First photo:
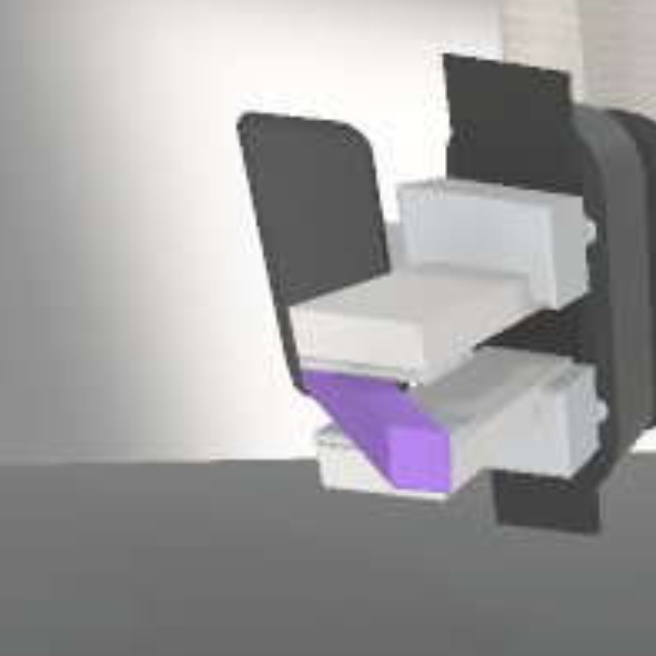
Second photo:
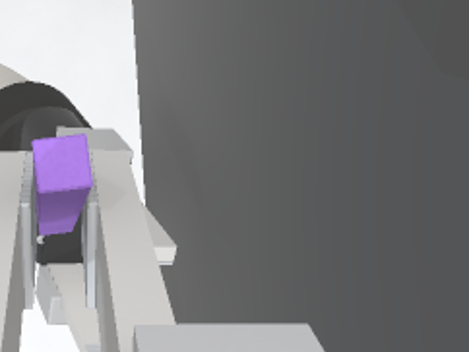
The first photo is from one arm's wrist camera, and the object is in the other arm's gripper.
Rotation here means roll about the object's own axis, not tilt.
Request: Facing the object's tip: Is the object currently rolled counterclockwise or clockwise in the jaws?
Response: Clockwise
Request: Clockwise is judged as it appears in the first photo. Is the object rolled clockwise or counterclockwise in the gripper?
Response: Clockwise
